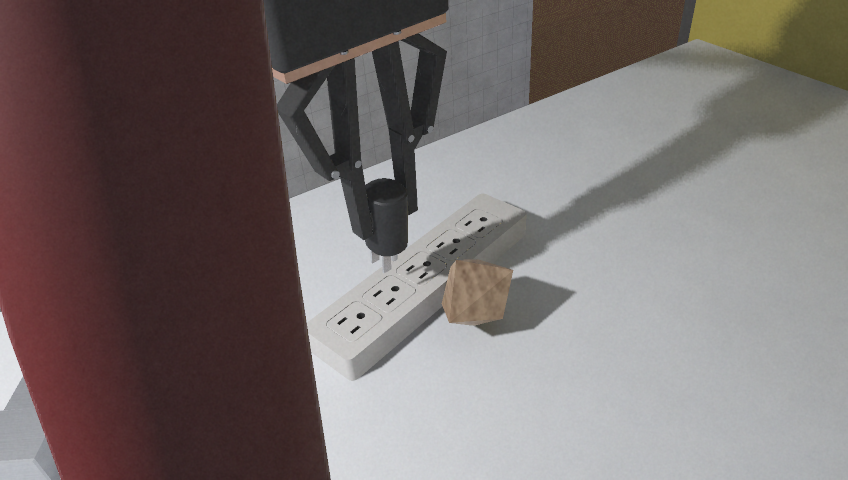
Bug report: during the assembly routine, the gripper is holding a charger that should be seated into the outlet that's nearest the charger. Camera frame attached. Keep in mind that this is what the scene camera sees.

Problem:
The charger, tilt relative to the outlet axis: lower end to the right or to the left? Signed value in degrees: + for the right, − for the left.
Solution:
-4.3
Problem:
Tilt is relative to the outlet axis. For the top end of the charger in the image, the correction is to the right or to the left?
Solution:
left
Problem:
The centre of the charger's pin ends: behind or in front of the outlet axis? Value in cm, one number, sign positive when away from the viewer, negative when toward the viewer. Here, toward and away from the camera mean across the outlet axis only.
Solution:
+0.34
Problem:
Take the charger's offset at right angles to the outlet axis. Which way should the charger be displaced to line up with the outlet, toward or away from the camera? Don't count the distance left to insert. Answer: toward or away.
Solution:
toward
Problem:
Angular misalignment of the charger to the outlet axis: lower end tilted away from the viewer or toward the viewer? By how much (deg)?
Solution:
away, 2.0°
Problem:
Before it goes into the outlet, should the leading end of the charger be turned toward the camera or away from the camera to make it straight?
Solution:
toward
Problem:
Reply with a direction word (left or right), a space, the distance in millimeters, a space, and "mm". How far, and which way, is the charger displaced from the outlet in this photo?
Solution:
right 1.2 mm
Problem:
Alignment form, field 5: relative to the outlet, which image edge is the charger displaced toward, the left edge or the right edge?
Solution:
Right edge
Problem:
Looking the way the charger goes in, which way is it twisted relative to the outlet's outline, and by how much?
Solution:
Clockwise, 7.6°
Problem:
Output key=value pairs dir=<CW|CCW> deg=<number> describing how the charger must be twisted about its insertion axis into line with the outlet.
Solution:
dir=CCW deg=7.6
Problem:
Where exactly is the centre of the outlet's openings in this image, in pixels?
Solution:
(389, 293)
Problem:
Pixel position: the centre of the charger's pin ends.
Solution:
(387, 263)
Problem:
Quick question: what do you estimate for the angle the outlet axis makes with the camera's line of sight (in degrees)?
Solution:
46.8°
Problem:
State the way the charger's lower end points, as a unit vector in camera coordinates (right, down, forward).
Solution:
[-0.01, 0.76, 0.65]
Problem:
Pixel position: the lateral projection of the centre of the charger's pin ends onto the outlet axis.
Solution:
(385, 266)
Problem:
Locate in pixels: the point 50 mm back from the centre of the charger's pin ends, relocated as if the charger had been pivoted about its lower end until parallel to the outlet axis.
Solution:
(379, 202)
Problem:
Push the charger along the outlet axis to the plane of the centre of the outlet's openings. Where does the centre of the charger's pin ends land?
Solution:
(390, 289)
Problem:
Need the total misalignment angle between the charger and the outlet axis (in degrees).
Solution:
4.7°
